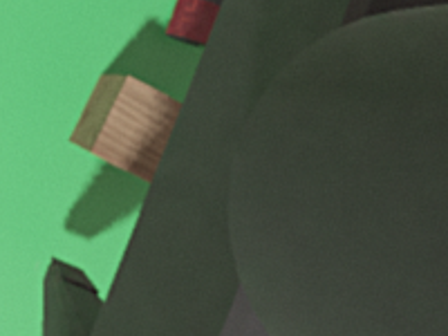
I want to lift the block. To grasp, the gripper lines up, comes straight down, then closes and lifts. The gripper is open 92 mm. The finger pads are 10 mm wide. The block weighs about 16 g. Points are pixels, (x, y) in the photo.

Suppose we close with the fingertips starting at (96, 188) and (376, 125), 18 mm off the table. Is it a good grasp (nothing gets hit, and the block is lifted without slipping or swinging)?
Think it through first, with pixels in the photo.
Way in: clear.
The fingers overlap it by 21 mm from their tips.
They only catch its edge, so the first finger pushes it aside.
Answer: No
